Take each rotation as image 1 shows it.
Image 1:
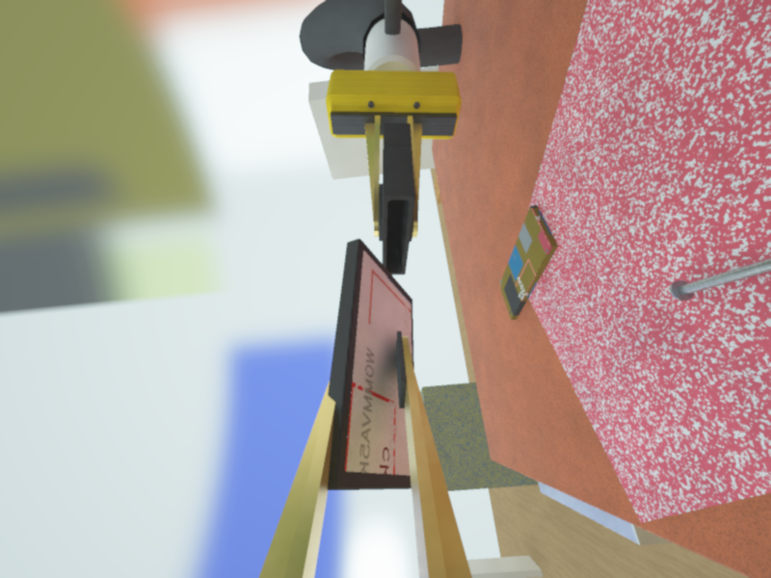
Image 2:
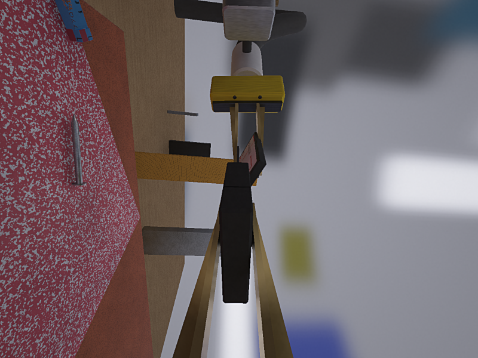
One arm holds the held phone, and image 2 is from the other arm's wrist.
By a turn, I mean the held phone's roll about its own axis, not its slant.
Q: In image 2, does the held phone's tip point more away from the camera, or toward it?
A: Toward
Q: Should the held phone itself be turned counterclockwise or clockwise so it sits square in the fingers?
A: Clockwise
